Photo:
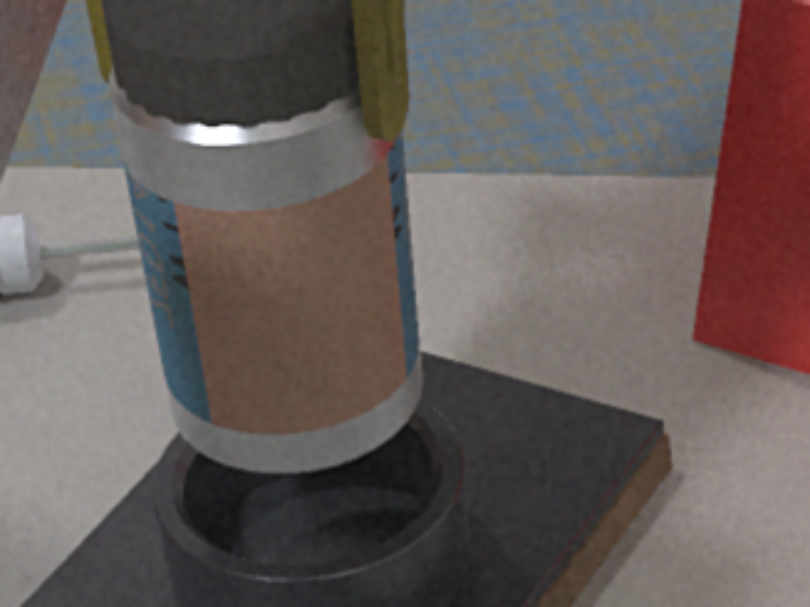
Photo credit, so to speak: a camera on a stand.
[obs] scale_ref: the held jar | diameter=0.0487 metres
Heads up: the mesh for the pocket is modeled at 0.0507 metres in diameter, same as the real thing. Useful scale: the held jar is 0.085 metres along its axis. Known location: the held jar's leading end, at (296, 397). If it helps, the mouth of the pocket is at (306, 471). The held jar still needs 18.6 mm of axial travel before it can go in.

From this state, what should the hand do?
It's lined up and straight, so push it straight in.
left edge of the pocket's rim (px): (181, 489)
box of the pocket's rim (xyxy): [181, 391, 432, 558]
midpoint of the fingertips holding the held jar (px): (254, 106)
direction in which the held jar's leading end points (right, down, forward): [0.11, 0.67, 0.74]
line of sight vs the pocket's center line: 50.1°
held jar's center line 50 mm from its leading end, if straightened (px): (266, 172)
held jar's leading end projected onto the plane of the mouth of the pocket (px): (306, 471)
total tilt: 0.0°
